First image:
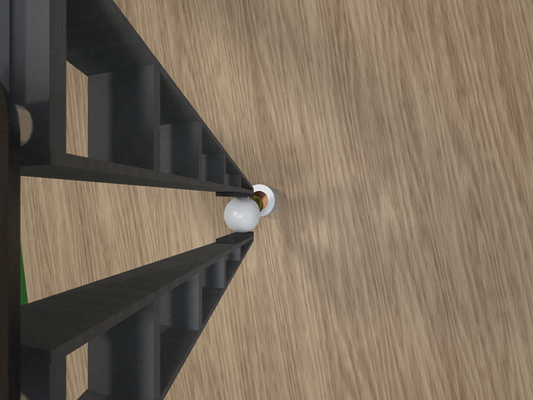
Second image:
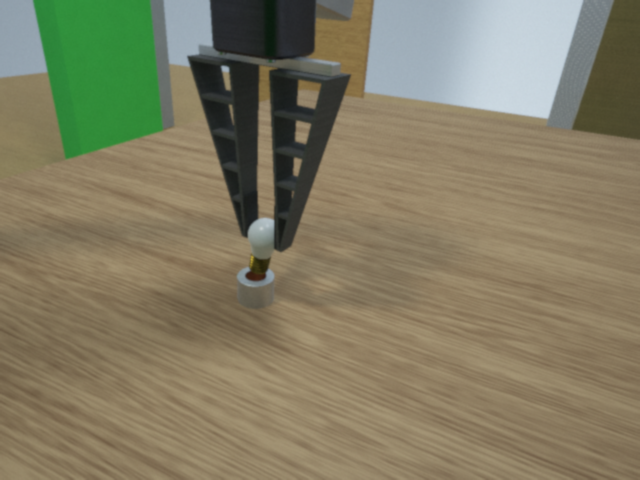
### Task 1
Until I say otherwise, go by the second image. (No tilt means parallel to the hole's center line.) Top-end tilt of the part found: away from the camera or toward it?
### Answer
The top end is tilted 9° toward the camera.
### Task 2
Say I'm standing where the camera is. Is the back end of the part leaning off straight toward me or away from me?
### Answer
Toward
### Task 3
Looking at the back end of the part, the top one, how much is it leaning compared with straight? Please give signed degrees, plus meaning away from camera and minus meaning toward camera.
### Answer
-9°
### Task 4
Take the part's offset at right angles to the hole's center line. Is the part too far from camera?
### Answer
No
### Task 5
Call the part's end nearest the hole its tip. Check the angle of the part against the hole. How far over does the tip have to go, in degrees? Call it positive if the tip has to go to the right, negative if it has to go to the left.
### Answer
+9°
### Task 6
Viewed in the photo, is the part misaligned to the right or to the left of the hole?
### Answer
Right
